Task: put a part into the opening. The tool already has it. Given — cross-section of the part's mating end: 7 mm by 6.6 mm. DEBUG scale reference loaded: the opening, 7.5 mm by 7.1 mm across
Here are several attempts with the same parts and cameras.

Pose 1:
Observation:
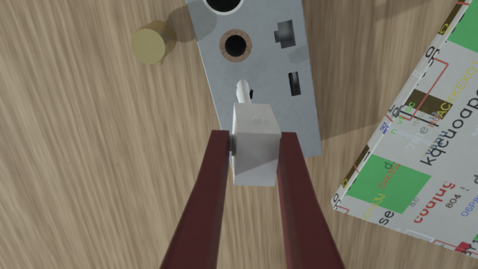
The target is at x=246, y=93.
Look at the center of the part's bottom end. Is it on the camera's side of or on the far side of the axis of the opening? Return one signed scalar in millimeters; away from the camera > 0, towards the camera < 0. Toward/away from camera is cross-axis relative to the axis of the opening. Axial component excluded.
-7.8
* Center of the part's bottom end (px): x=241, y=86
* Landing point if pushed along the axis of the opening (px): x=242, y=78

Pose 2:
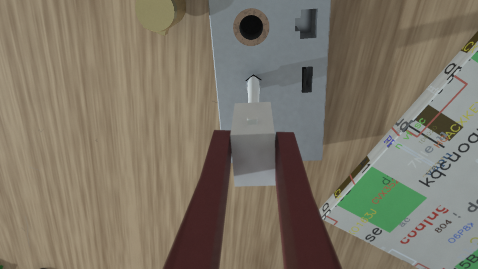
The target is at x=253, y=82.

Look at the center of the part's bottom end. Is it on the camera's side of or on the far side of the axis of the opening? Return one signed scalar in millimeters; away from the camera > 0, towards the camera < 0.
0.2
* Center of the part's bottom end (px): x=253, y=83
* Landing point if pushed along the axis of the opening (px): x=253, y=82

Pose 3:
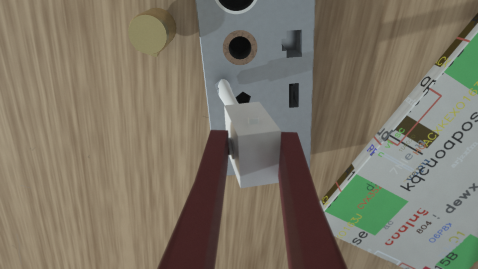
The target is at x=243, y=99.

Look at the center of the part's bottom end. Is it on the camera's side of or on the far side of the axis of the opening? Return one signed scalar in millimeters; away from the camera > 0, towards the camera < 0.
-7.9
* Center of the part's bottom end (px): x=222, y=86
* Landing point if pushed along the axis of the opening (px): x=222, y=83

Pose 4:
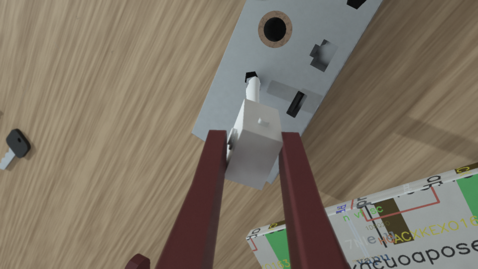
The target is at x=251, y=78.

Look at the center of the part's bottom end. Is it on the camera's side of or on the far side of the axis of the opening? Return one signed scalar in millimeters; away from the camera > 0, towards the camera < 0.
-1.1
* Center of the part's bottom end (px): x=252, y=83
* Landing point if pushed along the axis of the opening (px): x=255, y=82

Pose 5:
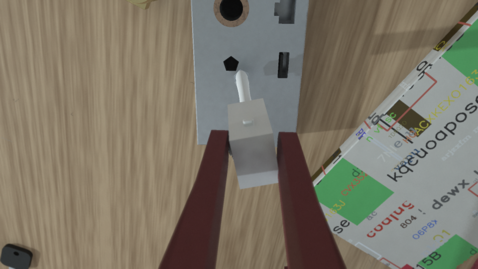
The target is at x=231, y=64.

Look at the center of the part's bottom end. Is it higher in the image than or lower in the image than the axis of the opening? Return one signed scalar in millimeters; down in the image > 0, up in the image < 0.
4.2
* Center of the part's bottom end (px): x=241, y=76
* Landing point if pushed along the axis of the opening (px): x=241, y=73
